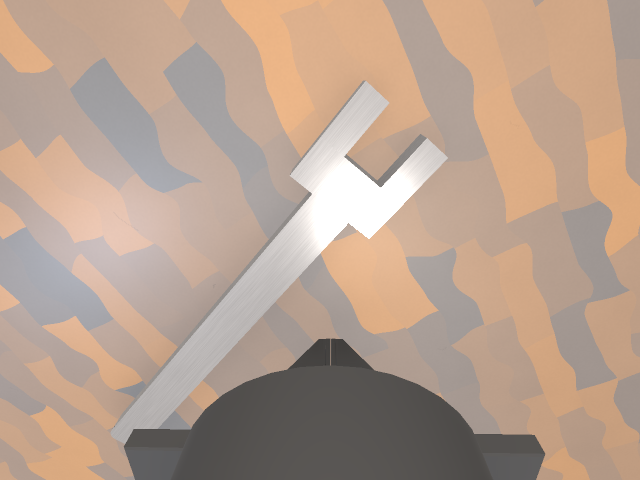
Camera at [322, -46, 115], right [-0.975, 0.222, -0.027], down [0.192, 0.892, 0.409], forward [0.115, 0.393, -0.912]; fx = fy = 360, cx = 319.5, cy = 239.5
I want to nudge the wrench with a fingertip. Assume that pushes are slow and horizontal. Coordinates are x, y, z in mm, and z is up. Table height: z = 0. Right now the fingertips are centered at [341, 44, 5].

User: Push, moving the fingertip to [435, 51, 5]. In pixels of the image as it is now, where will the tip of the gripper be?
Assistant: [116, 391]

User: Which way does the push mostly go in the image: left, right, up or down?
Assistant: left

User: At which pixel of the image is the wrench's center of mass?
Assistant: [249, 296]

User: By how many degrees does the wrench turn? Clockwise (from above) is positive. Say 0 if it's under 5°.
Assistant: 14
